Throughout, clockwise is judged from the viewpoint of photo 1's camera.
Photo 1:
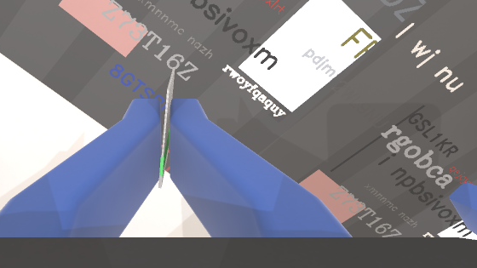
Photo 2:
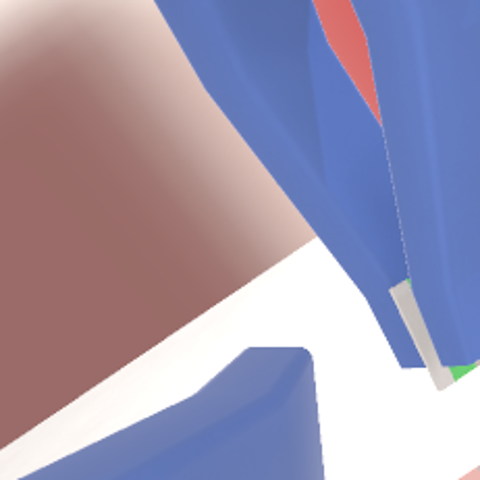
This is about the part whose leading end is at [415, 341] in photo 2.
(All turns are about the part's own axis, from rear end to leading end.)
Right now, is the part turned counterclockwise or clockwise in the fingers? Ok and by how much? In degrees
5° clockwise
